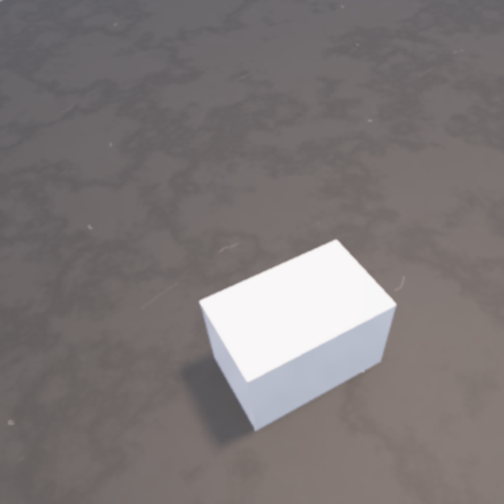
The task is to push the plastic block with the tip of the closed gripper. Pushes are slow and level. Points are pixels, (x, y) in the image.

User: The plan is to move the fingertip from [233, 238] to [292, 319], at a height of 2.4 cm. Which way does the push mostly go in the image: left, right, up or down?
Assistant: down

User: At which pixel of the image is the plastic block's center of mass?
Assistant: [296, 333]

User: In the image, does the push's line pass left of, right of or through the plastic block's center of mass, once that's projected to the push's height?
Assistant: Through it

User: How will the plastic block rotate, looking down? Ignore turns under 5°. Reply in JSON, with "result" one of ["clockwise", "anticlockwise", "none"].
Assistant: {"result": "none"}
